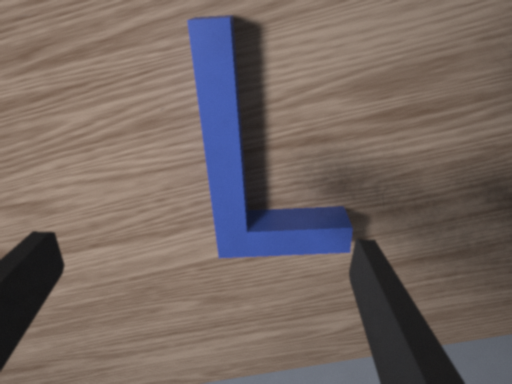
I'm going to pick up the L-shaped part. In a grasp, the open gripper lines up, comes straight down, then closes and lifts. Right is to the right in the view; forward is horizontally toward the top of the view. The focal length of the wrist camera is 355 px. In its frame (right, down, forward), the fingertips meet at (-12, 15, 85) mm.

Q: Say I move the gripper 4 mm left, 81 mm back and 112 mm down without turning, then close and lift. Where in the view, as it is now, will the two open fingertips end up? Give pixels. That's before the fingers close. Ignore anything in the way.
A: (173, 240) and (285, 243)

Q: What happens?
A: A finger hits the L-shaped part on the way in.
